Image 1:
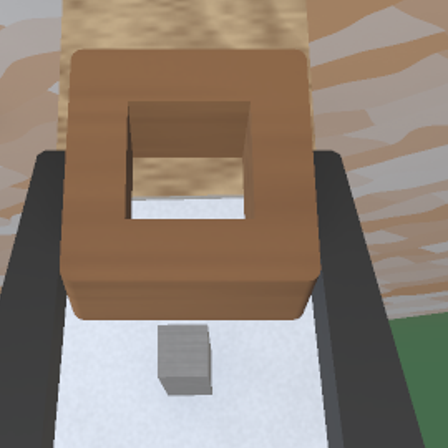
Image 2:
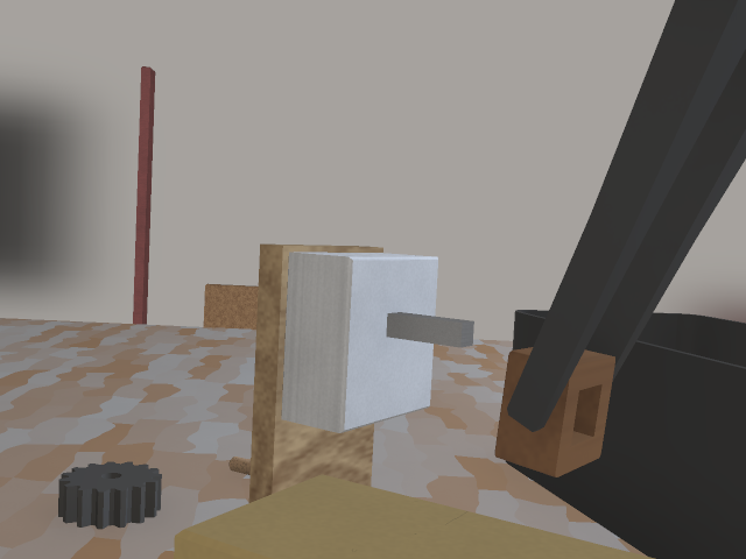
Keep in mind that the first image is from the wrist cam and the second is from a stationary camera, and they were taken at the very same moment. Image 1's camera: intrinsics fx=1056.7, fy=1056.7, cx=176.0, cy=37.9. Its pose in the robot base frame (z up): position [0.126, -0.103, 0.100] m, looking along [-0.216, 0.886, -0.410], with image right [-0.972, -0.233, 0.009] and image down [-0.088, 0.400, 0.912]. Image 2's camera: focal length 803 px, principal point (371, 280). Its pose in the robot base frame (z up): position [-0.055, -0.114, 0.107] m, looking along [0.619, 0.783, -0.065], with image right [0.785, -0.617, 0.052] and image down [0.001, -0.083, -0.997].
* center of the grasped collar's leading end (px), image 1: (188, 209)
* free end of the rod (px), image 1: (182, 350)
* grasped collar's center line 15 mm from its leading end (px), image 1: (189, 161)
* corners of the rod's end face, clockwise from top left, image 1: (157, 324), (207, 324), (208, 376), (157, 377)
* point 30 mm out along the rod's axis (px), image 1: (169, 308)
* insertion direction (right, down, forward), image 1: [0.05, 0.41, 0.91]
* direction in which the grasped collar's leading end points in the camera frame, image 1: [0.00, 0.48, 0.88]
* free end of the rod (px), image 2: (467, 334)
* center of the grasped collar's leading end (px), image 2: (526, 397)
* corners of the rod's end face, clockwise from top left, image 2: (462, 322), (474, 321), (472, 345), (460, 347)
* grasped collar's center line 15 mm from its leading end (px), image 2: (584, 413)
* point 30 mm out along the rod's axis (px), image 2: (579, 349)
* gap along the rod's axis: 18.2 mm
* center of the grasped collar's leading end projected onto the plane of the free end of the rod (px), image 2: (461, 386)
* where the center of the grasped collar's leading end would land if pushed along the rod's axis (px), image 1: (193, 245)
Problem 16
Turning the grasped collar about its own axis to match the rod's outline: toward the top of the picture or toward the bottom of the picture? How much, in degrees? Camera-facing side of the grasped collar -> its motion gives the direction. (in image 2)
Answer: 0 degrees
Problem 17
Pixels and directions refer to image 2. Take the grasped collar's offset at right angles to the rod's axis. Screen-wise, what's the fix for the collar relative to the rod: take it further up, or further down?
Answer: Take it further up on the screen.
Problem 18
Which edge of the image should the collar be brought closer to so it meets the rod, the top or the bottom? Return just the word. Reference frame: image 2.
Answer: top
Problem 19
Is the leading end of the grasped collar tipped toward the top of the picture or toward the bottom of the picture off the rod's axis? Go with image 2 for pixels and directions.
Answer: up
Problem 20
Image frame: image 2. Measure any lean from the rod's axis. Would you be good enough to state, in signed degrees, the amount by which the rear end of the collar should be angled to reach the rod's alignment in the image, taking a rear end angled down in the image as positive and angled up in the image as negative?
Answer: -5°
